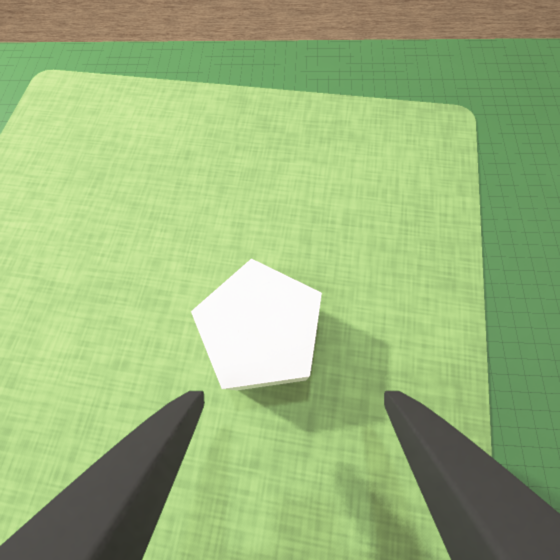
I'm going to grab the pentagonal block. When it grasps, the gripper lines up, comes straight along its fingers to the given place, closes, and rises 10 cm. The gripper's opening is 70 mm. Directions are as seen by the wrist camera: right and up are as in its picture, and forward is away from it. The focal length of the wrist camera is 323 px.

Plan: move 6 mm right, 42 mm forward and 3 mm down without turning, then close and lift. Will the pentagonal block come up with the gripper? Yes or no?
No

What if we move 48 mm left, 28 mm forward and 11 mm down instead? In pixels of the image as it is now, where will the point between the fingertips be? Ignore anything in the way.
(189, 399)

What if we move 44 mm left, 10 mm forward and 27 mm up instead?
(187, 324)

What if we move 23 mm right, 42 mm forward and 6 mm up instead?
(334, 355)

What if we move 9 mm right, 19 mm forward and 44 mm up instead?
(311, 284)
